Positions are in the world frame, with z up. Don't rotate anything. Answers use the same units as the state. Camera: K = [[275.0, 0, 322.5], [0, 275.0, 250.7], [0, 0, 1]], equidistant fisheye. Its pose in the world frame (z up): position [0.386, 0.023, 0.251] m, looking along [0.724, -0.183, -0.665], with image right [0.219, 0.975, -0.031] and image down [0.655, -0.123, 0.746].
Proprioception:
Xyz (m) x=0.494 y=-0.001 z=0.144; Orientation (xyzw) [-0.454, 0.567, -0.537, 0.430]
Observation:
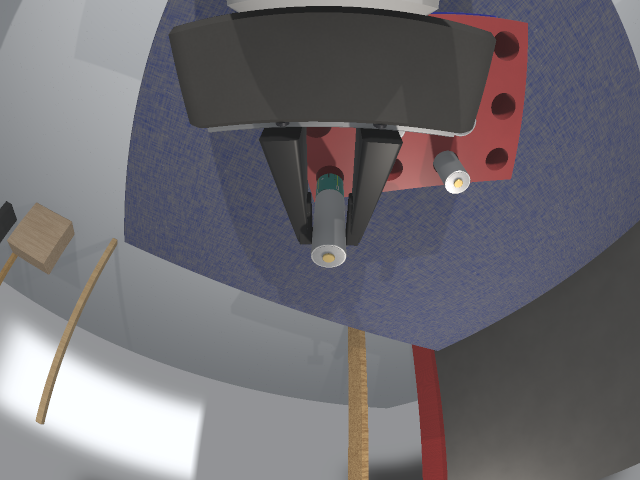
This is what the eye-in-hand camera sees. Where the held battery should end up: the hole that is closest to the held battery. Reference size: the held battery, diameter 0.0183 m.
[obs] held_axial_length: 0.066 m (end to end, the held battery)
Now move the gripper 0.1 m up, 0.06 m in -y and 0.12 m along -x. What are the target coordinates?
x=0.374 y=-0.061 z=0.244
